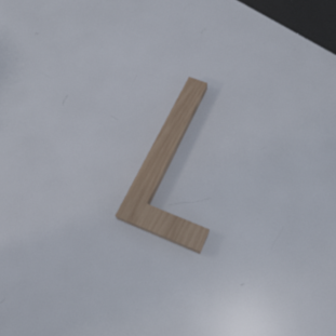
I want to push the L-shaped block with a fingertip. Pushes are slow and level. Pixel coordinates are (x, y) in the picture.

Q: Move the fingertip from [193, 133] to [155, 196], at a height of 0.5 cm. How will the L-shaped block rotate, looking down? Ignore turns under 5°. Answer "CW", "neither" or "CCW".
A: neither
